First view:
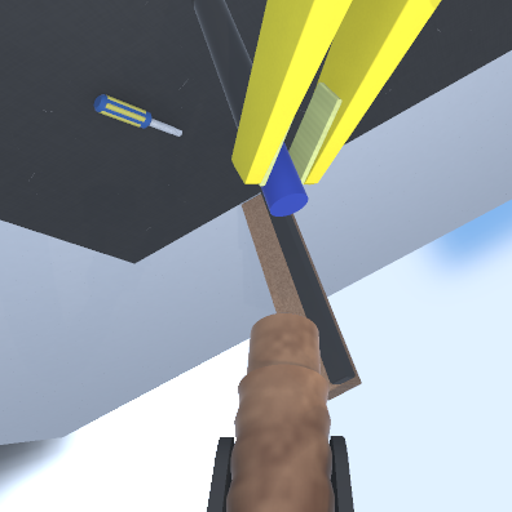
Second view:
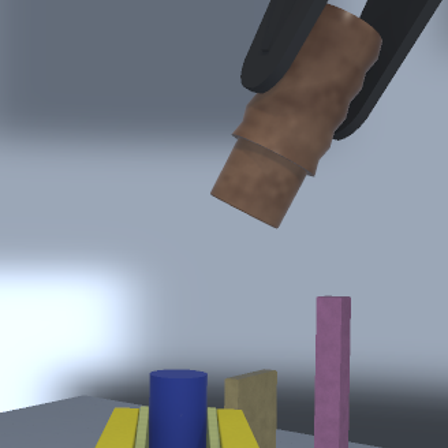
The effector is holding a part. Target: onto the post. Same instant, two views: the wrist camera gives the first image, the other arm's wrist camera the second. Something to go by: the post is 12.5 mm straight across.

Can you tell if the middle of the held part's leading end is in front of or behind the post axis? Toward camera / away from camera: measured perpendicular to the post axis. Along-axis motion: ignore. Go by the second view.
Behind
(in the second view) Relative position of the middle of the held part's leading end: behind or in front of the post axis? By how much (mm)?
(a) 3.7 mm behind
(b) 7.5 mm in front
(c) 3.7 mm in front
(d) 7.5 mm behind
a
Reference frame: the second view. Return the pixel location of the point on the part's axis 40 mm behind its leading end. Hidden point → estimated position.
(332, 41)
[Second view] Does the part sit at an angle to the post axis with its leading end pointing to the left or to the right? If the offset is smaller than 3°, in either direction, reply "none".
Left
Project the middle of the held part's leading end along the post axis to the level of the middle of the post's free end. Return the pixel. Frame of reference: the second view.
(241, 372)
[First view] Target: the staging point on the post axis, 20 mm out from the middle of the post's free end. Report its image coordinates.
(312, 264)
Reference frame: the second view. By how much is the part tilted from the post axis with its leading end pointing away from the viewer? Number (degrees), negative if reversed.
7
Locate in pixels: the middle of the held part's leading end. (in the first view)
(284, 333)
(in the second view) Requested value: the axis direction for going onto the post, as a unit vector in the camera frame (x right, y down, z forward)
[-0.01, 1.00, 0.03]
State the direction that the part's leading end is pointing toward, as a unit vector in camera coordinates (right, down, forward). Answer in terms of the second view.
[-0.45, 0.88, 0.16]
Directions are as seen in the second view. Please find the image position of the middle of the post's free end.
(178, 373)
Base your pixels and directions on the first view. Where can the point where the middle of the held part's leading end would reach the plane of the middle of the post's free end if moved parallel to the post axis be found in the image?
(245, 212)
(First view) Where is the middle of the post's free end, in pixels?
(289, 205)
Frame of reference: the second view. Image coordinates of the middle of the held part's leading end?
(243, 211)
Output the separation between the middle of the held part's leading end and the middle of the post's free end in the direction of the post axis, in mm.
35.3 mm
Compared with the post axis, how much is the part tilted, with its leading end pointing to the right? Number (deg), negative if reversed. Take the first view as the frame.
16
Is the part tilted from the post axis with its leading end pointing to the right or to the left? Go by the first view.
Right
